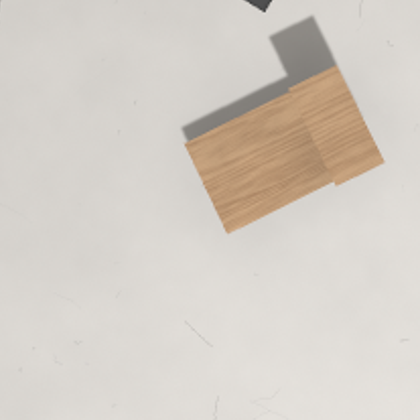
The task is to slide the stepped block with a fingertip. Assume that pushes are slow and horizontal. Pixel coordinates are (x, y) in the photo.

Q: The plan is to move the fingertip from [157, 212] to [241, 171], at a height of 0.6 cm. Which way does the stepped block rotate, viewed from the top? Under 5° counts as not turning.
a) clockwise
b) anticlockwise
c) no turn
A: c

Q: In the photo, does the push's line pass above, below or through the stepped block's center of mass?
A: Through it

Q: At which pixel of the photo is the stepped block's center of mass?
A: [305, 139]

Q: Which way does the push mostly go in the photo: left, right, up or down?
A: right
